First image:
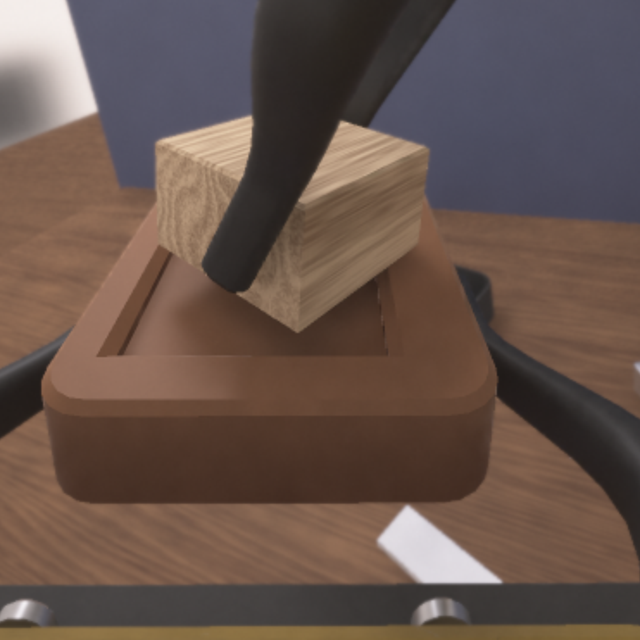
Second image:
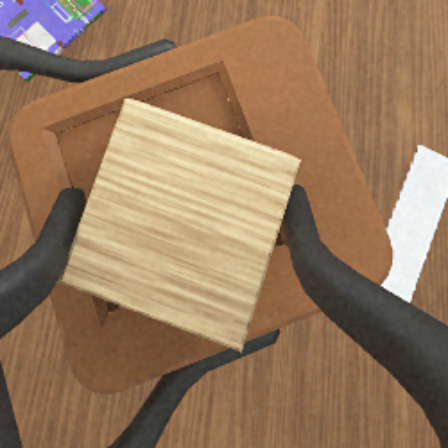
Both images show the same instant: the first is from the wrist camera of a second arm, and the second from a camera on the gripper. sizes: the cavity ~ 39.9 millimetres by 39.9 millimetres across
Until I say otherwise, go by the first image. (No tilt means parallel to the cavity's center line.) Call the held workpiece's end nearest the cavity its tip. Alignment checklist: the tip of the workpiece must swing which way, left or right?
right
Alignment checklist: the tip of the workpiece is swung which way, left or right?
left
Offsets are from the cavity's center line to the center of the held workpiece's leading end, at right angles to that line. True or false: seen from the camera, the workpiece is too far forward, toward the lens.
False
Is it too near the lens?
No
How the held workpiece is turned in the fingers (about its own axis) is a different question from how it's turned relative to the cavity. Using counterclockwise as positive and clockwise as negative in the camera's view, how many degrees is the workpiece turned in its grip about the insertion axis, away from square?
-20.2°
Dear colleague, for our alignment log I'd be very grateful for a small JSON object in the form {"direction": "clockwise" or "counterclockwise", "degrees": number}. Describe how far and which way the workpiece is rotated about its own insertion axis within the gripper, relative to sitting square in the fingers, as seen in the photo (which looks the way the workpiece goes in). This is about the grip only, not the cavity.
{"direction": "clockwise", "degrees": 20.2}
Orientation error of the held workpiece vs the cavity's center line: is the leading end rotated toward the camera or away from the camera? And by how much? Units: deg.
away, 0.5°
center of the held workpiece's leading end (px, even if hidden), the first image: (291, 246)
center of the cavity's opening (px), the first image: (266, 268)
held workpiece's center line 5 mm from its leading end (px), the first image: (292, 222)
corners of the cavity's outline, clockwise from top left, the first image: (183, 216), (368, 216), (389, 346), (115, 346)
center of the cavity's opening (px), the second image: (165, 187)
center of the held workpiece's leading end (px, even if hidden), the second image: (185, 203)
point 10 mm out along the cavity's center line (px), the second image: (160, 191)
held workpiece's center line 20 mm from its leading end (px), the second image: (181, 220)
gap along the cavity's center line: 0.0025 m
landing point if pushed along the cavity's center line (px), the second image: (185, 201)
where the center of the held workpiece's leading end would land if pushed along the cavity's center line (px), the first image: (291, 259)
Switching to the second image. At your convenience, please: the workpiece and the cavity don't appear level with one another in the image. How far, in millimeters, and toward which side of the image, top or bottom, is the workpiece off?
Toward the bottom, 2.9 mm
